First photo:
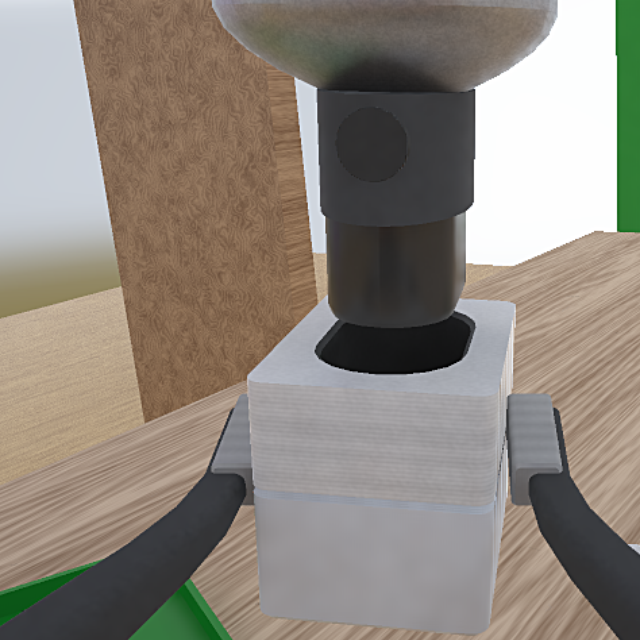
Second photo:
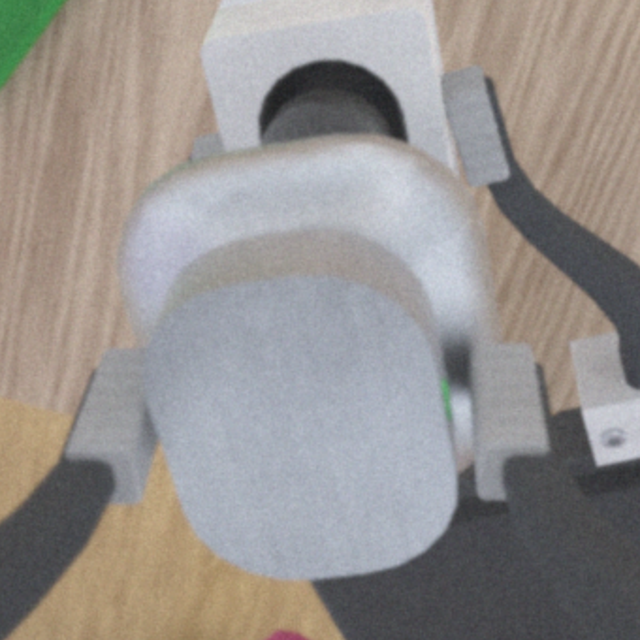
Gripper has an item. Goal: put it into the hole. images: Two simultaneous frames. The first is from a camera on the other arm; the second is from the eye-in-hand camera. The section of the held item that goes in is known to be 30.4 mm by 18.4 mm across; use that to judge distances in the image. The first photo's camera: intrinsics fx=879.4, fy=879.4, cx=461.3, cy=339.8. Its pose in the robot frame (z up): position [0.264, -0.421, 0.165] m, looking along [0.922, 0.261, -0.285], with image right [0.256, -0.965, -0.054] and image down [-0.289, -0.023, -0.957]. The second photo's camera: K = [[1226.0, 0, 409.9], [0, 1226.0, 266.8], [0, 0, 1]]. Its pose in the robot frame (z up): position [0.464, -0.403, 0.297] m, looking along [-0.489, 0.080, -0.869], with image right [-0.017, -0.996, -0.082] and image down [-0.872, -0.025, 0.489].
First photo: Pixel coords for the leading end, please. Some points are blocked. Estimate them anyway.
(400,299)
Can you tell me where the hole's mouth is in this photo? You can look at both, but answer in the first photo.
(399,335)
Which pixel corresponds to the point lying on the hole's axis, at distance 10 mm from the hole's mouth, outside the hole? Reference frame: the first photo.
(399,271)
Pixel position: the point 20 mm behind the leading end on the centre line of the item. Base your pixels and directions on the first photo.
(399,165)
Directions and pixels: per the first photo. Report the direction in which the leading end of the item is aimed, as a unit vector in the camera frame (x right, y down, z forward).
[-0.02, 0.95, 0.31]
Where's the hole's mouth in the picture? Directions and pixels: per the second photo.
(339,165)
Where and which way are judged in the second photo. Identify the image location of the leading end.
(338,180)
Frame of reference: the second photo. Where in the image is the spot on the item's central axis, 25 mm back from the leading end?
(327,263)
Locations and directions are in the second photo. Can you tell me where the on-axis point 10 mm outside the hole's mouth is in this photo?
(336,194)
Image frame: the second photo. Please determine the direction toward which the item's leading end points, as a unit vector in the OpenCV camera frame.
[0.01, -0.50, 0.87]
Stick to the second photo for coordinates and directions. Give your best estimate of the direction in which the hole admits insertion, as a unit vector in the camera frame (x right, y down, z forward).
[0.00, -0.50, 0.87]
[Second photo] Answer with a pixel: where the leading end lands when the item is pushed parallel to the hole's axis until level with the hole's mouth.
(340,164)
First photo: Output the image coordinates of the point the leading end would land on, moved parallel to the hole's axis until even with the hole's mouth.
(400,335)
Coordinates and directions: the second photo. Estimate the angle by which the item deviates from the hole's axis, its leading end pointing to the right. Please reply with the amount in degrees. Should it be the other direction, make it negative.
0
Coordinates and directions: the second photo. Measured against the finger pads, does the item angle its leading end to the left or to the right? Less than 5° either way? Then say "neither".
neither
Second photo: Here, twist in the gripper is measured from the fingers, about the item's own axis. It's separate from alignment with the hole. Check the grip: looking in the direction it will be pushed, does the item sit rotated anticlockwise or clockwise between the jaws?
It sits rotated anticlockwise between the jaws.
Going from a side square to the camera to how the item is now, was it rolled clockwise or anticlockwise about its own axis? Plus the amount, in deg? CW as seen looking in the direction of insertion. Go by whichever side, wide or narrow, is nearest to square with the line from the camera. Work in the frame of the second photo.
18° anticlockwise
